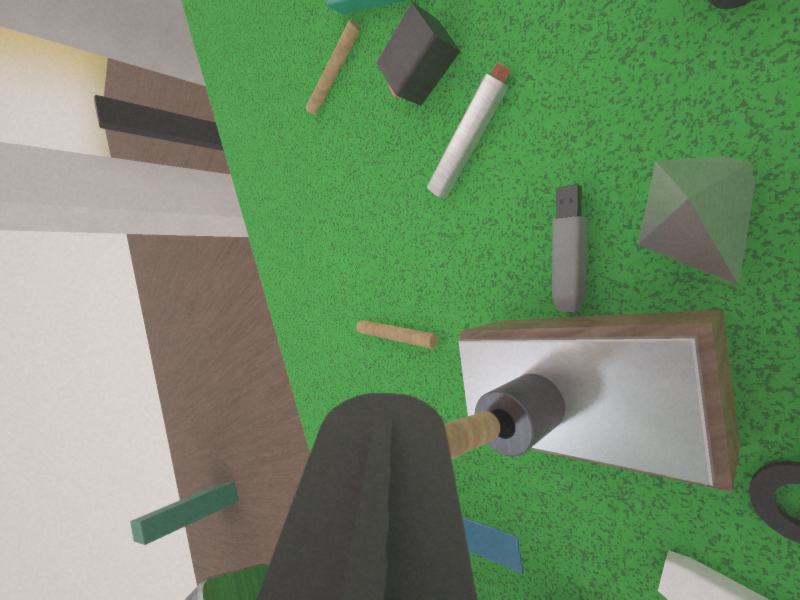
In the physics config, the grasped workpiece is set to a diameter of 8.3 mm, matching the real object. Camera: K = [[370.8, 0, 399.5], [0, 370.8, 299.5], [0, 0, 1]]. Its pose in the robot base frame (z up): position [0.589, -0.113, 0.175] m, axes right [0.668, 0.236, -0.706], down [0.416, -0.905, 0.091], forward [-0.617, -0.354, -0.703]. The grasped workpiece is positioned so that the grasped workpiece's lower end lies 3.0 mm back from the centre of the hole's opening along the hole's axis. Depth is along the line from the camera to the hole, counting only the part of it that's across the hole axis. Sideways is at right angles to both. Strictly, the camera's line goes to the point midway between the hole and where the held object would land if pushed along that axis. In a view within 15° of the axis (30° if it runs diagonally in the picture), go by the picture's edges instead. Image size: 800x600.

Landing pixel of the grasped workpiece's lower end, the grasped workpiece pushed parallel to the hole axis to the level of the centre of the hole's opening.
(493,422)

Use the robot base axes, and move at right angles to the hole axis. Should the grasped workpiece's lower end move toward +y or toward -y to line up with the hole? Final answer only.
+y

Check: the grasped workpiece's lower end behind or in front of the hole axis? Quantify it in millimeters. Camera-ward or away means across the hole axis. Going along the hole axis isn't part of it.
2.3 mm behind

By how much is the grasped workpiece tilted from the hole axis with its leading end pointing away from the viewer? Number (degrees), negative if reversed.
9.4

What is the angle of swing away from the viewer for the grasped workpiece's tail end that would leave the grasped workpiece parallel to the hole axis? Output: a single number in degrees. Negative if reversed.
9.4

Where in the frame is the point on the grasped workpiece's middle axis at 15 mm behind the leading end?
(461,435)

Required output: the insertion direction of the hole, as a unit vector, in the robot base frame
[0.00, 0.00, -1.00]

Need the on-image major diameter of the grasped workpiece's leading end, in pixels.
26

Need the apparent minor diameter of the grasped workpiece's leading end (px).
20

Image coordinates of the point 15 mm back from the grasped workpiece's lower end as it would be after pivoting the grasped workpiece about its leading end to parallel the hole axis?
(457,443)

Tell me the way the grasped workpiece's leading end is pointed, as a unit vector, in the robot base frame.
[0.00, -0.18, -0.98]

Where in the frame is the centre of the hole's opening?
(501,423)

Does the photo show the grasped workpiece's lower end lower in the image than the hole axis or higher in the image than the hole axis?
higher

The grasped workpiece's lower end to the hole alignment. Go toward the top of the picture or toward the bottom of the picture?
down

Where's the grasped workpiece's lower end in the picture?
(487,425)

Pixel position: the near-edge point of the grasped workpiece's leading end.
(496,419)

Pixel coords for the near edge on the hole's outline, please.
(512,417)
